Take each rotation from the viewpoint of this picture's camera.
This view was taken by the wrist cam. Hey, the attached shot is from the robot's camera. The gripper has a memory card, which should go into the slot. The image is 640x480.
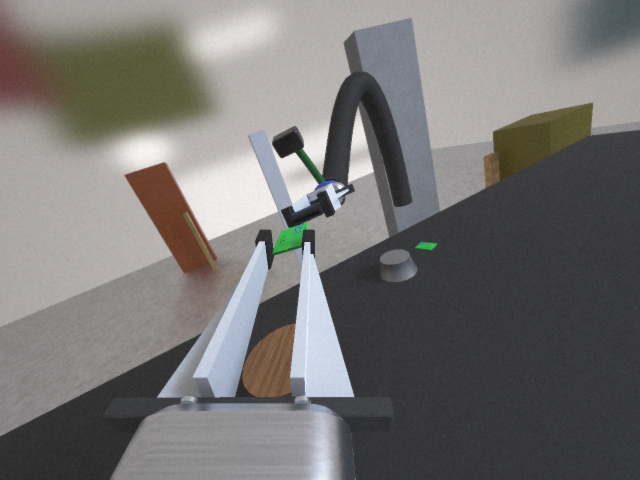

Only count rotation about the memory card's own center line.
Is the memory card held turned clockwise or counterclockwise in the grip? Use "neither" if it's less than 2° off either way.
counterclockwise
